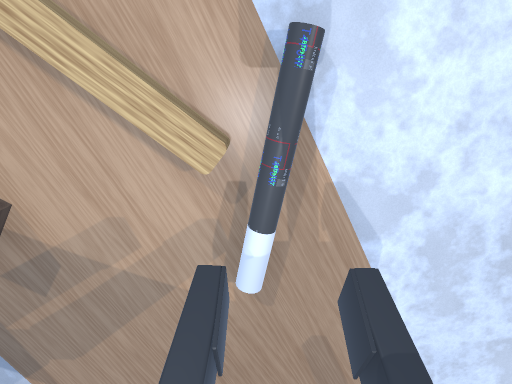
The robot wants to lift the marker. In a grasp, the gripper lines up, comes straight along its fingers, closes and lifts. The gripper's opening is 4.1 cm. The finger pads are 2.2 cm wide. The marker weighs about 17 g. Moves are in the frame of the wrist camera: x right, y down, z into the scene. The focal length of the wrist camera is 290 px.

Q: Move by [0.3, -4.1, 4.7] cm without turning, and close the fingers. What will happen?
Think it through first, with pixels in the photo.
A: Open fingertips: [243, 176] and [322, 177]
Their height above the table: 1.0 cm
Way in: clear.
The fingers overlap it by 1.1 cm from their tips.
Width at the pads: 1.7 cm
Once gripped, the pads press on it about 10° from head-on.
Weight: about 17 g
Center of mass: [273, 177]
The pads can hold that.
Answer: It's held firmly, and lifts cleanly.

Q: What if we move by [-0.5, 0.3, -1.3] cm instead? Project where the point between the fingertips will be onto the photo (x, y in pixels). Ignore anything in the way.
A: [272, 307]

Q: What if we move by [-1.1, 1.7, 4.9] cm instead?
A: [255, 286]
